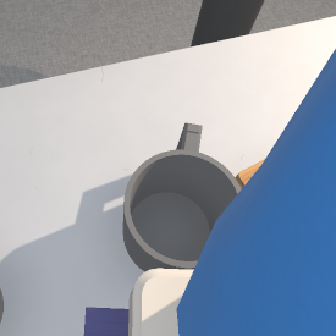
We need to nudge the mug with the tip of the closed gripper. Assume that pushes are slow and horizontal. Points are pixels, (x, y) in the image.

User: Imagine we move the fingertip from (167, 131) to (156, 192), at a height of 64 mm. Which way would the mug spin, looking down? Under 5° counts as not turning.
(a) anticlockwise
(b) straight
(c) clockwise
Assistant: a
